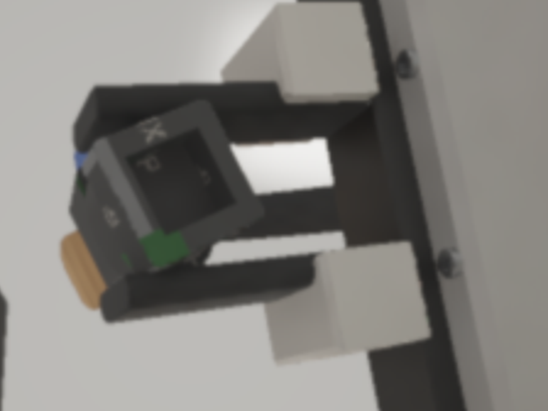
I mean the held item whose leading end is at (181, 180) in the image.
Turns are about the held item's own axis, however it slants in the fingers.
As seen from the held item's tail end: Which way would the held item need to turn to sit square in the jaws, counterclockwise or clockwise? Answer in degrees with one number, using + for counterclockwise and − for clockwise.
+18
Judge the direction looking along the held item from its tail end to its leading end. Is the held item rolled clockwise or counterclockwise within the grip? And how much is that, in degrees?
18° clockwise
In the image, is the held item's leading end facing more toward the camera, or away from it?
Toward
